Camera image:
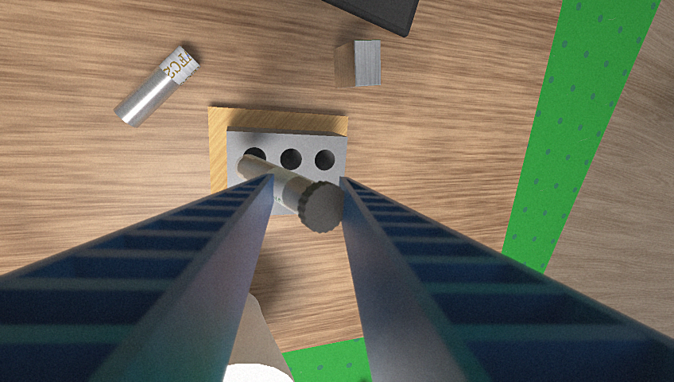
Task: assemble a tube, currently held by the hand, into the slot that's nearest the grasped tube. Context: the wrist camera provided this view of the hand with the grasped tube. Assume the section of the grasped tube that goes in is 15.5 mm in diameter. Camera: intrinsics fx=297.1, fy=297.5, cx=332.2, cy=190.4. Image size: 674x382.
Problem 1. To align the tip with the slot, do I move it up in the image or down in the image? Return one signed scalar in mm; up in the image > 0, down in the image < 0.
-1.5

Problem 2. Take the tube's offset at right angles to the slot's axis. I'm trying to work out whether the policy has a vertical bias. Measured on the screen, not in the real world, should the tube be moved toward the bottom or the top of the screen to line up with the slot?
Bottom

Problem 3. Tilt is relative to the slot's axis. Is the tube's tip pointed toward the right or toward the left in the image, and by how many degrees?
Toward the left, 17°

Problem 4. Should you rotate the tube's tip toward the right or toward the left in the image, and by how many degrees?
Toward the right, 17°

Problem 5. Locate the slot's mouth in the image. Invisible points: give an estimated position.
[254, 158]

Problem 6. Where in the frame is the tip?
[247, 166]

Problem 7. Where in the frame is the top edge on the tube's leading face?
[246, 155]

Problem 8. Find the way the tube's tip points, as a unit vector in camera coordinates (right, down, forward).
[-0.58, -0.25, 0.78]

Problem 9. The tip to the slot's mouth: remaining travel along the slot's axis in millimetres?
Unclear from nearly end-on: roughly 19 to 41 mm. A side view would help.

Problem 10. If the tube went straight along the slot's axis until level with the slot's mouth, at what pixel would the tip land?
[245, 157]

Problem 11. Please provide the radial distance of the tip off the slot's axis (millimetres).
6.4 mm
